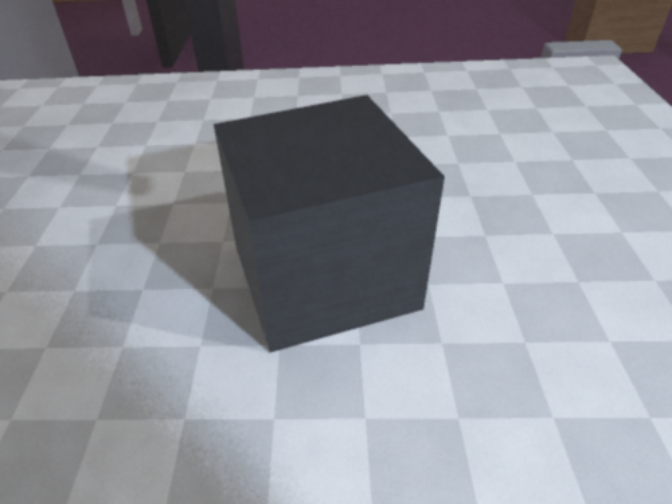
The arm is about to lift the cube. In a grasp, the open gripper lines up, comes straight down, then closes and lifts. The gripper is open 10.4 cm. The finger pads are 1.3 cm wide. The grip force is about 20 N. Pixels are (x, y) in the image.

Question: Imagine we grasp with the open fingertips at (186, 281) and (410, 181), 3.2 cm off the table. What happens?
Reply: It's held firmly, and lifts cleanly.
